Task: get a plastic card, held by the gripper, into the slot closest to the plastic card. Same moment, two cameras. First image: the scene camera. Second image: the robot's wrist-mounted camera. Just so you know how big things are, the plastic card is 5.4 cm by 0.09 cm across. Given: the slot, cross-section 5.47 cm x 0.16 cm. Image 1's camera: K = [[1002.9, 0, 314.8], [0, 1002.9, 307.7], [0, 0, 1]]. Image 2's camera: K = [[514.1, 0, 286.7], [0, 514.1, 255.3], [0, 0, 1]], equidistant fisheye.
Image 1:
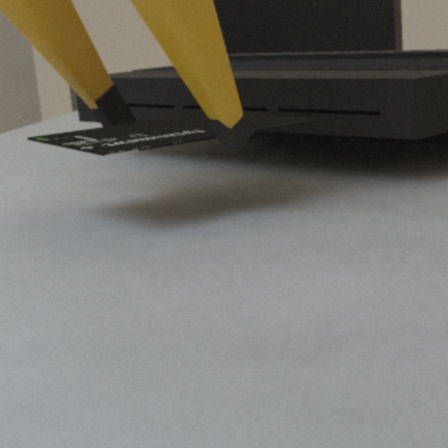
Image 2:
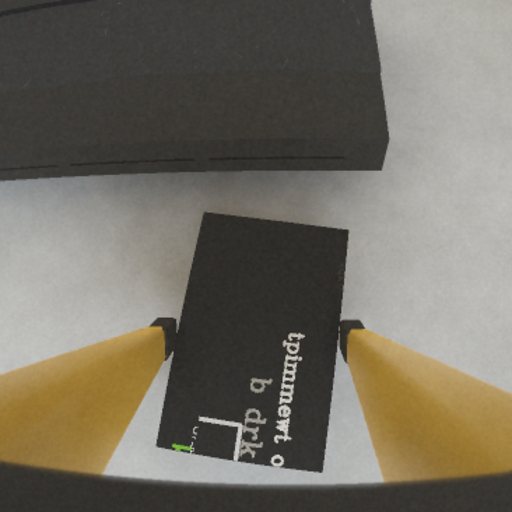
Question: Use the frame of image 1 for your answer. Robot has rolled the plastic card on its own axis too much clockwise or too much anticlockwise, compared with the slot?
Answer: clockwise

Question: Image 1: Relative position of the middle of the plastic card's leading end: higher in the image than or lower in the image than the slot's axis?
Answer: higher

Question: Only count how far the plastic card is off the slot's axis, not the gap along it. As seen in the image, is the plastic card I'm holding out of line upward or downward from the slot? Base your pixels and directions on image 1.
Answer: upward

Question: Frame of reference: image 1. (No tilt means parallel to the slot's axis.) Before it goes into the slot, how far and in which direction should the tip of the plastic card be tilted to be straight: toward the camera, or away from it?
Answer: 7° away from the camera

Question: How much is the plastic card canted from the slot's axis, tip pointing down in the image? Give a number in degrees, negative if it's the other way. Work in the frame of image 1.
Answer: 1

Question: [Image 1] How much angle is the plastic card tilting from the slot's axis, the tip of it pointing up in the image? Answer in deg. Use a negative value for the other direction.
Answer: -1
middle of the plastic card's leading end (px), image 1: (274, 115)
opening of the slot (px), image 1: (326, 111)
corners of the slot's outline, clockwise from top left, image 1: (279, 108), (378, 111), (379, 115), (279, 112)
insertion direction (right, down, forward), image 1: [0.68, -0.25, 0.69]
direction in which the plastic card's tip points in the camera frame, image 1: [0.77, -0.23, 0.60]
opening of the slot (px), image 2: (276, 158)
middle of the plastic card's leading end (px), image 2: (275, 220)
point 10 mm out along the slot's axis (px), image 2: (276, 179)
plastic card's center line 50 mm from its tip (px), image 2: (254, 354)
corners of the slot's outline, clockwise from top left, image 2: (210, 158), (343, 156), (343, 159), (211, 160)
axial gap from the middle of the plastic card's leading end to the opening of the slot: 29 mm
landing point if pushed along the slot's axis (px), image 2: (276, 155)
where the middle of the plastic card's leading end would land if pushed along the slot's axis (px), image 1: (326, 106)
